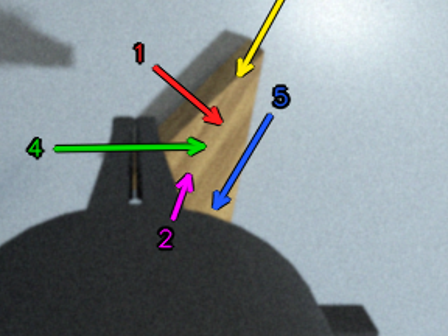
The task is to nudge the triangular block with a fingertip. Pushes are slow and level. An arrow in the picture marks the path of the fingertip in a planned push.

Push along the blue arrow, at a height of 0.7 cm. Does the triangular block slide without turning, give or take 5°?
No.
